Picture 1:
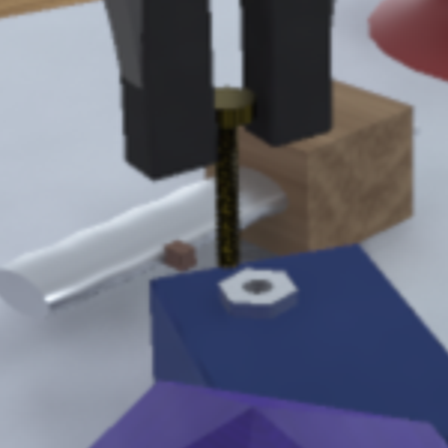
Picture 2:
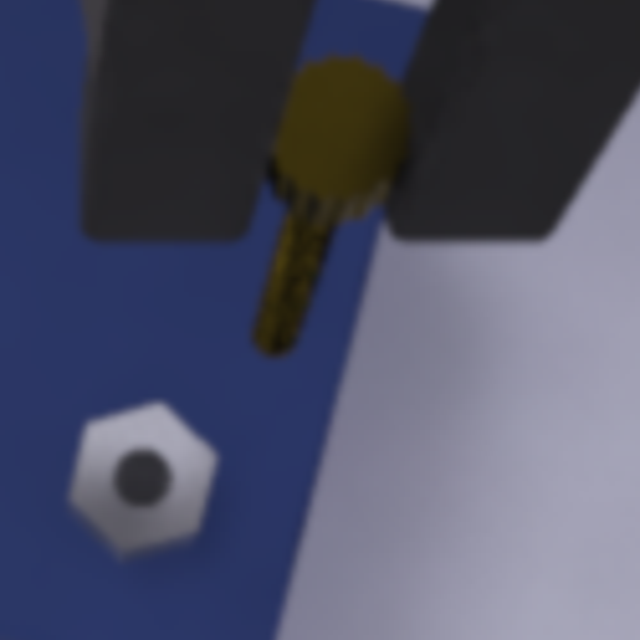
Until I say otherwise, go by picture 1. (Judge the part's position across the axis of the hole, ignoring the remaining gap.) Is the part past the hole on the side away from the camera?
No

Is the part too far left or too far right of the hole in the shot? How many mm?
Left, 3.5 mm

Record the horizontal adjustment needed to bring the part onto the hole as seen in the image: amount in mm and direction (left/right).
3.5 mm right

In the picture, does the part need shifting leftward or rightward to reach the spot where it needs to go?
It needs shifting rightward.
